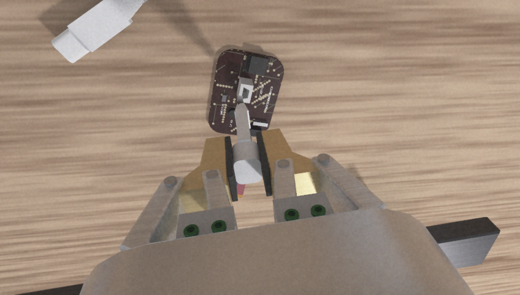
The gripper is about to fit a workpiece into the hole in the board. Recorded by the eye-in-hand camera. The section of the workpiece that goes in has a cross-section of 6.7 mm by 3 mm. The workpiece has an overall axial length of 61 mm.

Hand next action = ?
Swing the workpiece's back end 4 degrees towards the camera, pivoting on its leading end. Turn it 18 degrees clockwise, as seen from its back end. Shift the workpiece 3.5 mm right and 1.0 mm away from the camera. Then slide it straight in.

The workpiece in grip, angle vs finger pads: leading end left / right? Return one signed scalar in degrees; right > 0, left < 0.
1
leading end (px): x=240, y=99
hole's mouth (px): x=245, y=93
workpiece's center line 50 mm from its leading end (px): x=246, y=154
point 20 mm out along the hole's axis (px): x=248, y=109
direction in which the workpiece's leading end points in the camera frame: [-0.11, -0.63, 0.77]
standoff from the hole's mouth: 8.0 mm
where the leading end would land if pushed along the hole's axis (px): x=239, y=93
